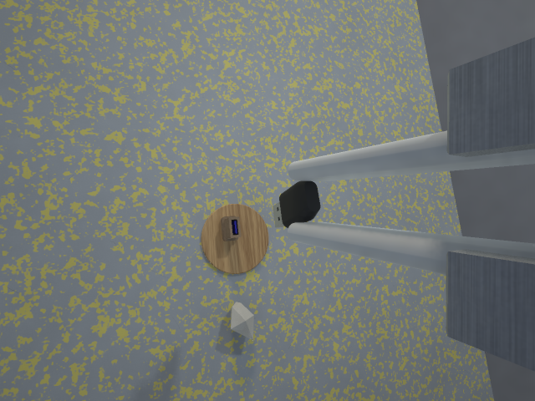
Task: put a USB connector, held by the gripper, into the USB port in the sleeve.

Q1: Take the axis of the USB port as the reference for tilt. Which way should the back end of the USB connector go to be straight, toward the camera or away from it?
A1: Toward the camera, by 5.0°.
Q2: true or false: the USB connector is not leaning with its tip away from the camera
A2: true
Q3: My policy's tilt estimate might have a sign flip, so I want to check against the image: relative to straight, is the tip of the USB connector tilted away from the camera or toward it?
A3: The tip is tilted toward the camera.
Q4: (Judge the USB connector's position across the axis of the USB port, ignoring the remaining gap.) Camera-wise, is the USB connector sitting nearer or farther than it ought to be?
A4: farther
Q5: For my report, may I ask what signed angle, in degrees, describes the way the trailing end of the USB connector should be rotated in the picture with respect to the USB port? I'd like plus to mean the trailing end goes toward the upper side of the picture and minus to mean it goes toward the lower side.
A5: -8.4°
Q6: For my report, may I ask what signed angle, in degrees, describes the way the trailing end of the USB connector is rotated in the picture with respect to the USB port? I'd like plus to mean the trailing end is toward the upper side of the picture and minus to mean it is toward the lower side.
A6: +8.4°
